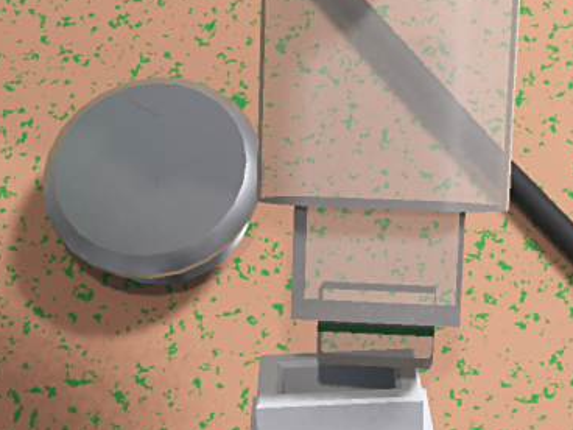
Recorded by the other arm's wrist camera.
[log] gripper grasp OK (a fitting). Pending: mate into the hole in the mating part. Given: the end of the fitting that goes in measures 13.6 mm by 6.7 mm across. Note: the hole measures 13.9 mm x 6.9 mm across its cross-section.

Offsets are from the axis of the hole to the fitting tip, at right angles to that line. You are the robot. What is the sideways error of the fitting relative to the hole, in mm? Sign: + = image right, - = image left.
+4.6 mm
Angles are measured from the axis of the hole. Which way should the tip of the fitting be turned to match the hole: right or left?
Right
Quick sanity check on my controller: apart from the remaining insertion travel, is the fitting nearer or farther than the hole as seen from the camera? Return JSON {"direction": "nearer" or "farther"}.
{"direction": "nearer"}
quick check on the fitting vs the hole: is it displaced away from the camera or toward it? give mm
toward the camera, 2.3 mm
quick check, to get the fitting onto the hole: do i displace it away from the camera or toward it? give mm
away from the camera, 2.3 mm
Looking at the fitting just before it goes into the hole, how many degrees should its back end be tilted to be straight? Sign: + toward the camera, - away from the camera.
+17.2°
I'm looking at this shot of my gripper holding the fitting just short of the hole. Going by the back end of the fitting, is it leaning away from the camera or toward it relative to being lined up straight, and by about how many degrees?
Away from the camera, 17.2°
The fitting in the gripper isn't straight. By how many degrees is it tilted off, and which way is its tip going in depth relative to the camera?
17.2°, tip toward the camera
